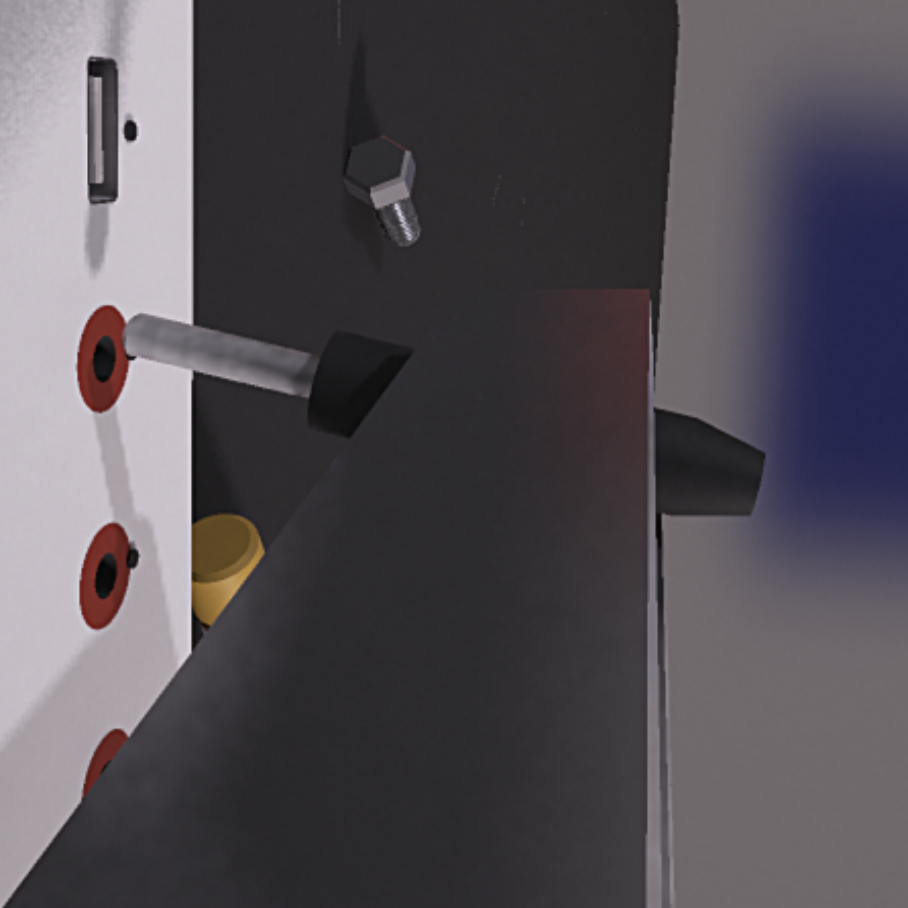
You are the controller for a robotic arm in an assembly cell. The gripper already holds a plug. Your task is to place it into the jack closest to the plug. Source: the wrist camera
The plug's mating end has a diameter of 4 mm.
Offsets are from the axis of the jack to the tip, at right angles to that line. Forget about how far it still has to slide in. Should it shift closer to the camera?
No
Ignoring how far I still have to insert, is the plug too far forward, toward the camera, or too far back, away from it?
It's too far forward.
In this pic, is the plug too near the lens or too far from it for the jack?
Too near
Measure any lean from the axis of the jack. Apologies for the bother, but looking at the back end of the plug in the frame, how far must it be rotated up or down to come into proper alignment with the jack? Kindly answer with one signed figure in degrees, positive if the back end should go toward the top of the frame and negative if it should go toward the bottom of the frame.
+10°
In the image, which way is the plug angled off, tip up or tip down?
Tip up
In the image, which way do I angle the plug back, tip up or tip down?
Tip down
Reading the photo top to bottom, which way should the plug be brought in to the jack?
Toward the bottom
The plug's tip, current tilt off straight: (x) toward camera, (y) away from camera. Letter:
x
